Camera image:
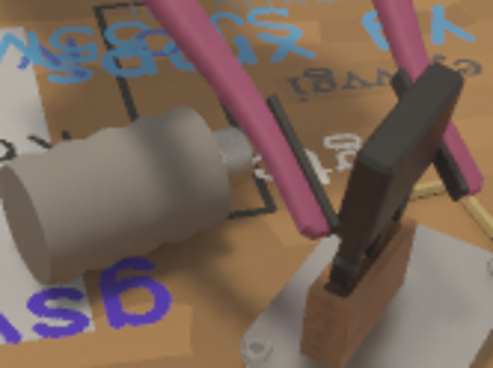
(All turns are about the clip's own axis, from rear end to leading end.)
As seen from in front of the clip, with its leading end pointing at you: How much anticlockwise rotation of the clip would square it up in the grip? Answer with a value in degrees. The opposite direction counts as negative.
29.4
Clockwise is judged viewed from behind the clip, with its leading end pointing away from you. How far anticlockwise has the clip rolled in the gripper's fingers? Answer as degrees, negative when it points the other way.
29.4
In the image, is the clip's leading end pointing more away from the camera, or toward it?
away
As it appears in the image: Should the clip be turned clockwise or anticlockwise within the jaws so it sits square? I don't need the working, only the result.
clockwise
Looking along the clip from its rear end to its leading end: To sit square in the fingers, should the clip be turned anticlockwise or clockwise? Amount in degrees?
29.4° clockwise
